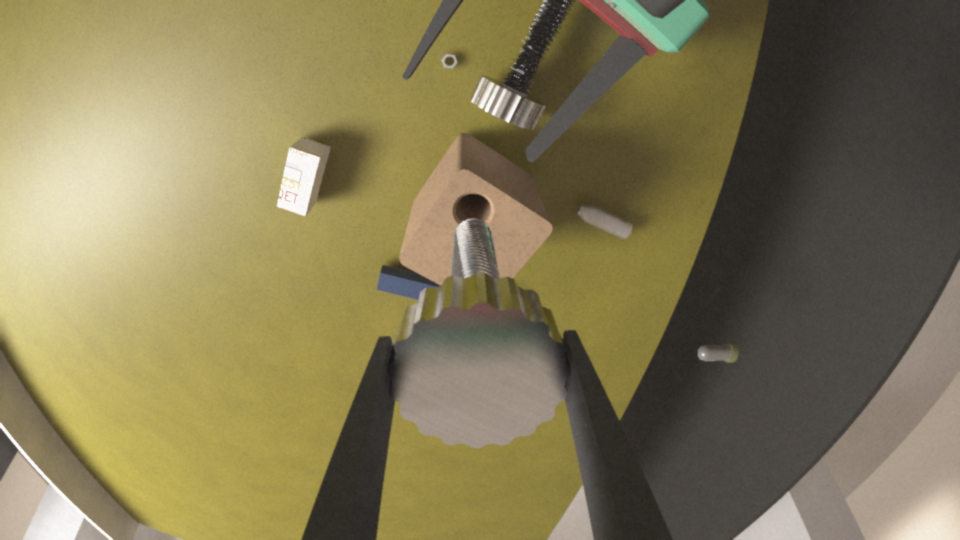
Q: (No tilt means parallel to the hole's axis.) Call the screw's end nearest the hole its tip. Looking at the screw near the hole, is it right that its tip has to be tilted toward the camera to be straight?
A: Yes
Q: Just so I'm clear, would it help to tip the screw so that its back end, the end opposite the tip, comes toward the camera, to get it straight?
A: No
